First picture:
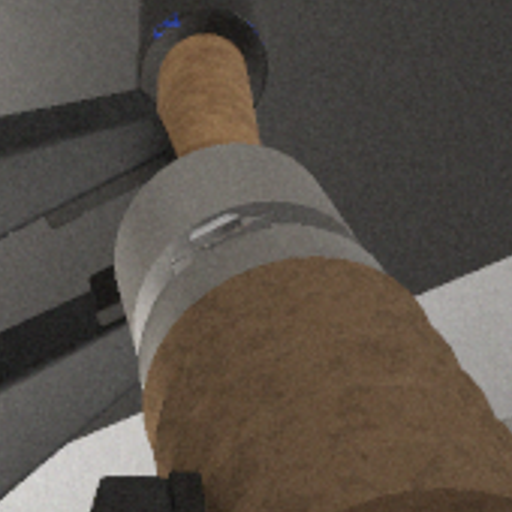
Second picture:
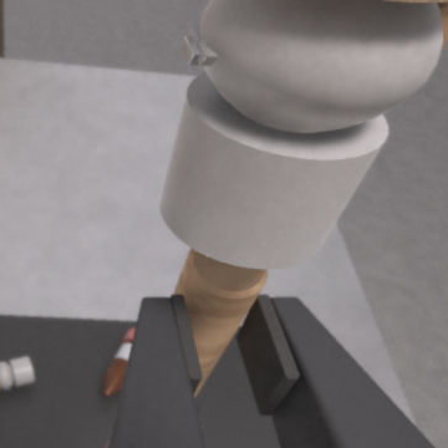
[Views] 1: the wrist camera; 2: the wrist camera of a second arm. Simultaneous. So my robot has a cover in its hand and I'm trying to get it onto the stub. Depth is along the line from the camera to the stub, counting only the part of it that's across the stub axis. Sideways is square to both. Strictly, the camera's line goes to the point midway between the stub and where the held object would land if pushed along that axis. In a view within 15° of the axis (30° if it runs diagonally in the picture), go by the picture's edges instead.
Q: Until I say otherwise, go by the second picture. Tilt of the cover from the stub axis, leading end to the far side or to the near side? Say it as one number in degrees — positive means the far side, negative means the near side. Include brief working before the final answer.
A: Leading end at [239, 214]
20 mm back along its center line: [292, 85]
If it were straight, that would be at [292, 97]
The difference has a component of 13.0 px to the far side
At about 4.68 px/mm, that's 13.0 / 4.68 = 2.8 mm
Its tail end leans asin(2.8 / 20) = 8° that way, so its leading end points to the near side
Final answer: -8
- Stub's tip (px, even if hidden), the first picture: [216, 225]
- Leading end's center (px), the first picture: [222, 249]
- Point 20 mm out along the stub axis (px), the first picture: [223, 300]
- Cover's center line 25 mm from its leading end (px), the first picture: [269, 351]
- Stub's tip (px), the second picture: [228, 262]
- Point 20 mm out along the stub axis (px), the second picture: [273, 171]
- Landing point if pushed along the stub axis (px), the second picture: [218, 259]
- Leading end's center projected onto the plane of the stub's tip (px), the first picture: [218, 212]

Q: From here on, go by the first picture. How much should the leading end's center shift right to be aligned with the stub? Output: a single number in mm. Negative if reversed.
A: -0.4

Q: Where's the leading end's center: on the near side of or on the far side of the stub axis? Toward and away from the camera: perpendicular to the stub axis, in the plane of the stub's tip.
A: Near side

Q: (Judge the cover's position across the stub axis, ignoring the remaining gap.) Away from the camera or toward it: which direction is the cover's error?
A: Toward the camera.
